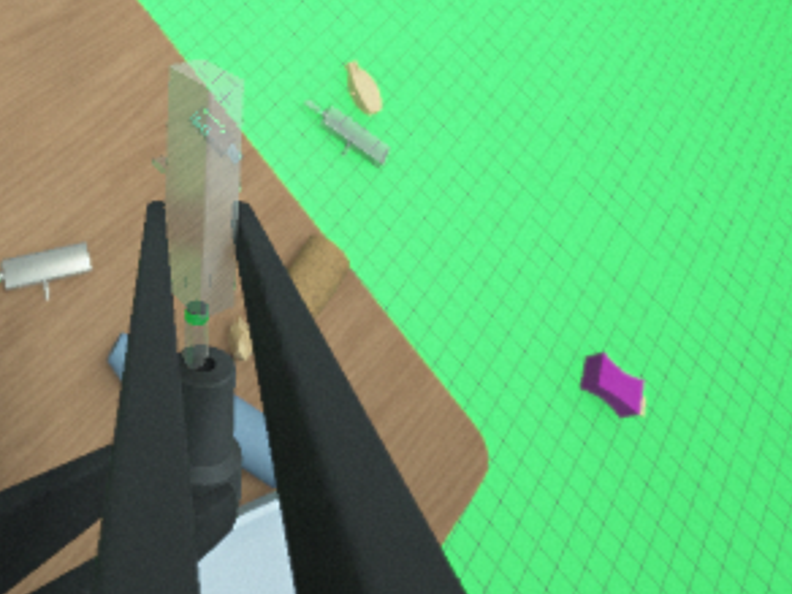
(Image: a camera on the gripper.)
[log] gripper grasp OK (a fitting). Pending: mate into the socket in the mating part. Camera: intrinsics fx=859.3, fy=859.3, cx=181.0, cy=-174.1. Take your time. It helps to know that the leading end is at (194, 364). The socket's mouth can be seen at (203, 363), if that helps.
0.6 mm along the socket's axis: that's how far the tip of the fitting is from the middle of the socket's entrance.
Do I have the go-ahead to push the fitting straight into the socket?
No. Tilt the fitting's rear end 3° away from the camera, pivoting on its leading end. Shift the fitting 1.5 mm right and 1.2 mm away from the camera. Then guide it straight in.
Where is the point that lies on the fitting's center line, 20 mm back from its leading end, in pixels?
(199, 249)
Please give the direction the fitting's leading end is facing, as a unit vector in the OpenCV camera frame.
[-0.04, 1.00, 0.07]
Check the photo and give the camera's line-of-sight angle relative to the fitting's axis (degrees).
54°
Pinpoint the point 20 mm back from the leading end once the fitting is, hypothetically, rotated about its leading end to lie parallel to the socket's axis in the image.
(198, 246)
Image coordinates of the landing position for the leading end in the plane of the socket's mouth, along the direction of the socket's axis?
(194, 368)
